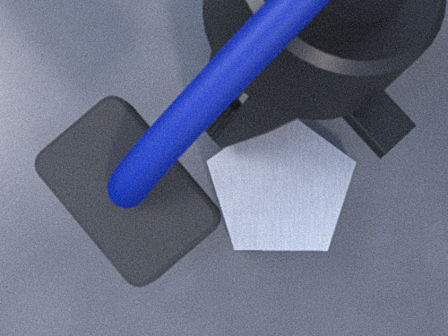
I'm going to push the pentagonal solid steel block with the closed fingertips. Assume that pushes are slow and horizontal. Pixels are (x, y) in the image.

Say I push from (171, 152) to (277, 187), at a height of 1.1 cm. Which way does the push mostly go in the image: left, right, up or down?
right

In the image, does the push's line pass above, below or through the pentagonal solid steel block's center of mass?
Through it

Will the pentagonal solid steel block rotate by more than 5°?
No
